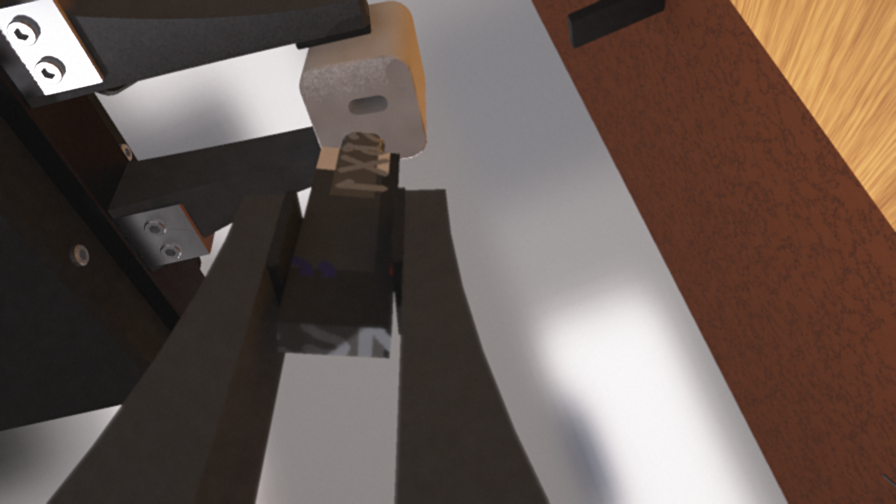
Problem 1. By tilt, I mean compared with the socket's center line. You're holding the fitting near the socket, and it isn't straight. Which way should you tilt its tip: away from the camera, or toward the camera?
toward
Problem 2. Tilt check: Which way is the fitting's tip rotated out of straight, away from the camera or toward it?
The tip is rotated 6° away from the camera.
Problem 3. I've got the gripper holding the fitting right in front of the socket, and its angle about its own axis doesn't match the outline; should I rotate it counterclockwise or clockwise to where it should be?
Rotate it 17° counterclockwise.
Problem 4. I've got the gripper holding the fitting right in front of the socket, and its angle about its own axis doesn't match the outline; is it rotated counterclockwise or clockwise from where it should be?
It's rotated 17° clockwise from where it should be.
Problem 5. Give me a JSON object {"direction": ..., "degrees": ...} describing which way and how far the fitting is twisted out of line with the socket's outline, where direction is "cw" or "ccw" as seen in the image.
{"direction": "cw", "degrees": 17}
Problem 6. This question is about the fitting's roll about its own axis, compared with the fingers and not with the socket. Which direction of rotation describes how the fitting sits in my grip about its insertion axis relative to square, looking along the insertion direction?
Clockwise
